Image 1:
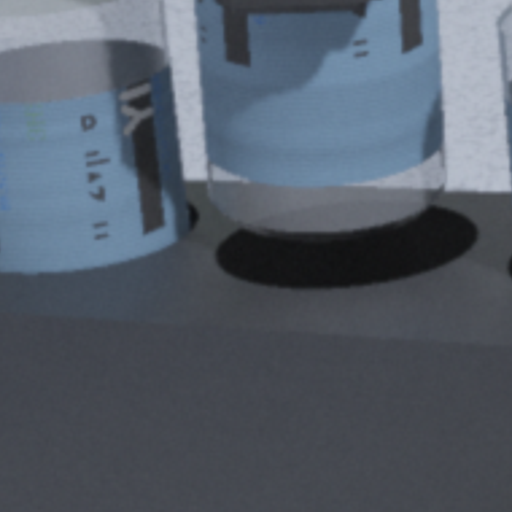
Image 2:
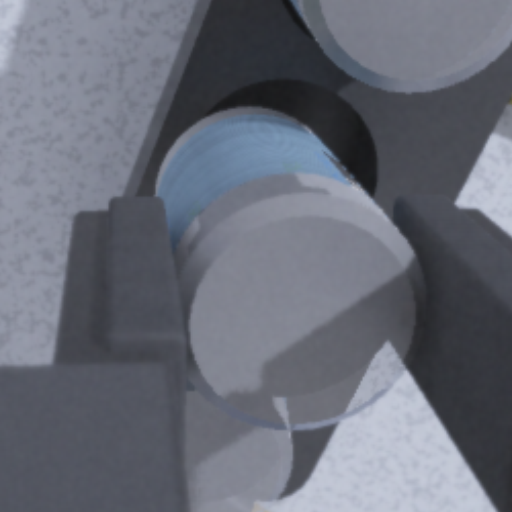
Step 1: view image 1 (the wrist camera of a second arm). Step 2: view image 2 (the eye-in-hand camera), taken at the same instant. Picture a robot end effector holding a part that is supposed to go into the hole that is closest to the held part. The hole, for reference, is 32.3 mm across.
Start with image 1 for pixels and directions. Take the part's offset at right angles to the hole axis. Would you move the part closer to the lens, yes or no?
Yes
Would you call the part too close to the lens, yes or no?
No
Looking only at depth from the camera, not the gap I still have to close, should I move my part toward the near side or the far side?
Toward the near side.
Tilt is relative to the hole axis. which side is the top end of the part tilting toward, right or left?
right
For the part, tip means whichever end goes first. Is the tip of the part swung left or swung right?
It's swung left.
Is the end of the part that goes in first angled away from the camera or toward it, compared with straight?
away
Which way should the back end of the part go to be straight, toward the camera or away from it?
Away from the camera, by 5°.
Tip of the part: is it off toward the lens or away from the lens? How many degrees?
Away from the lens, 5°
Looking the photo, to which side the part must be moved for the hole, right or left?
Right
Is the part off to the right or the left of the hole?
It's off to the left.
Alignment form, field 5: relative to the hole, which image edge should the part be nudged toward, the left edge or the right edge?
Right edge
